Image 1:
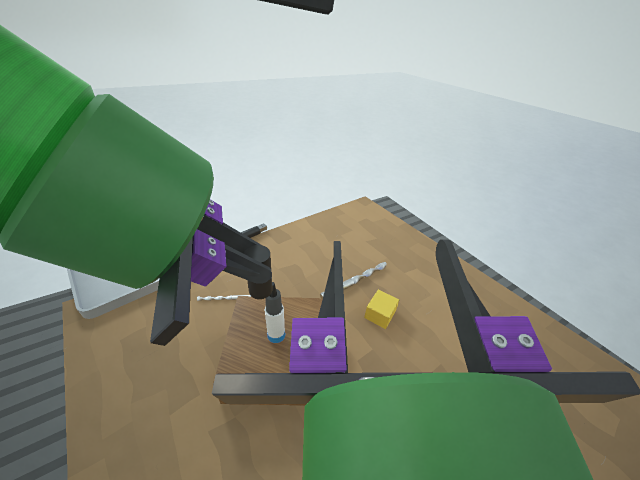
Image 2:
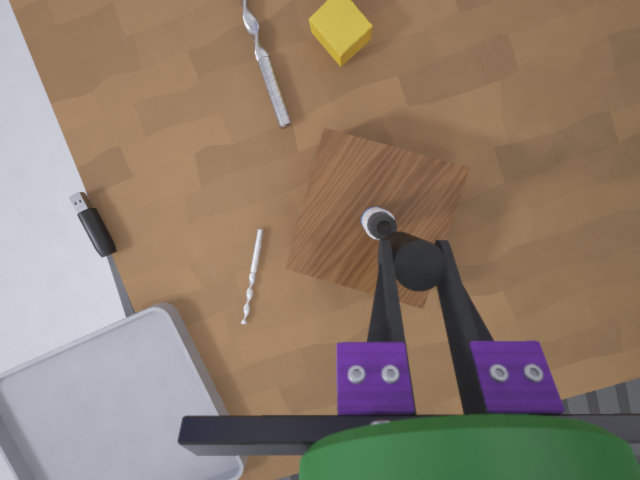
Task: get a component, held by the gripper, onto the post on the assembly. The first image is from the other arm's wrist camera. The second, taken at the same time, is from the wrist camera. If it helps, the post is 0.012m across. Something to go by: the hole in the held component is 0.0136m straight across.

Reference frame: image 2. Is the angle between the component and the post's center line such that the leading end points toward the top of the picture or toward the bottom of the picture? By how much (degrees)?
down, 1°
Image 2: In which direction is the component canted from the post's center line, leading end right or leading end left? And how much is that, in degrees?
left, 3°
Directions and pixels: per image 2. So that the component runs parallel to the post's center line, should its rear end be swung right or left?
left
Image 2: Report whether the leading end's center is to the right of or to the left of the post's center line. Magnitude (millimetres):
right, 4.5 mm
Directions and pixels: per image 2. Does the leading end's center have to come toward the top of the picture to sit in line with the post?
yes
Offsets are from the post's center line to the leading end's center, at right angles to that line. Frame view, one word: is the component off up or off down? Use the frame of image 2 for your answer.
down
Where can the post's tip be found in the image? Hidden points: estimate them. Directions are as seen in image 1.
[272, 283]
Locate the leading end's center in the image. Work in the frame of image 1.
[260, 290]
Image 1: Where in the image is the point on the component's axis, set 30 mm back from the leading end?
[257, 258]
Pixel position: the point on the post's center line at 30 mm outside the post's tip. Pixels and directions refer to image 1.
[269, 250]
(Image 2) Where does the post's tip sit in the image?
[386, 229]
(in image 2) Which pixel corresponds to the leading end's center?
[398, 251]
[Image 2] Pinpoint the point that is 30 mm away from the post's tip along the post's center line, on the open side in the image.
[397, 238]
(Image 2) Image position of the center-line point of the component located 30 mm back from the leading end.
[416, 263]
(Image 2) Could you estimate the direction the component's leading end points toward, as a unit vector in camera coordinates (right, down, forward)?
[0.02, -0.10, 0.99]
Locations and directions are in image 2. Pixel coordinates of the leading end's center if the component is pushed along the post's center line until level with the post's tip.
[398, 251]
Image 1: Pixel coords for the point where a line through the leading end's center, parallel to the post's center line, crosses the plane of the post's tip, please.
[260, 290]
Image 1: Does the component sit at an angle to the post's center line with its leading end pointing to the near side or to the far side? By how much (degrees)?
far side, 3°
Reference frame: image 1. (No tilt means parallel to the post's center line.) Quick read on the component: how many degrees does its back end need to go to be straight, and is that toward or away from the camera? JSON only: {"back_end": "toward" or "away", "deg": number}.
{"back_end": "away", "deg": 3}
